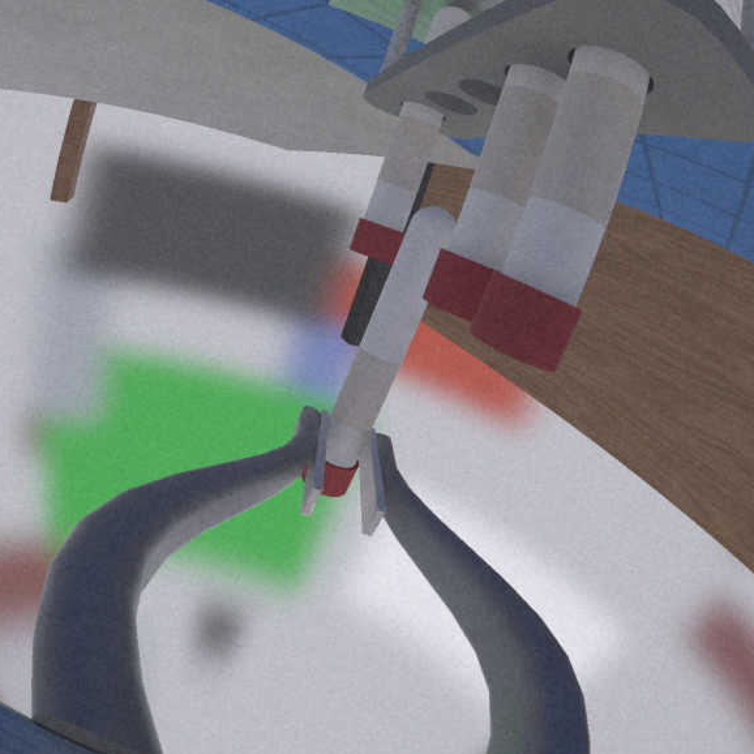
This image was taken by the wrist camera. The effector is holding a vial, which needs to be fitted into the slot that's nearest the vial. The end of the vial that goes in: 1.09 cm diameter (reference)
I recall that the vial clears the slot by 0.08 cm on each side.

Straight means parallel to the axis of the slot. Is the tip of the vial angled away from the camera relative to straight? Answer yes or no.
yes

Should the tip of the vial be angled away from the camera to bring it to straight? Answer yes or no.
no

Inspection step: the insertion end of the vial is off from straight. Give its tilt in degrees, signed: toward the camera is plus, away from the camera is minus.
-3°

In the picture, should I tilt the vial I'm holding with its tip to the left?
Yes

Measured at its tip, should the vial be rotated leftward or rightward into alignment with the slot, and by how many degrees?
Leftward, 2°

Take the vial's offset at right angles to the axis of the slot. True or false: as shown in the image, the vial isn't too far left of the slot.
True
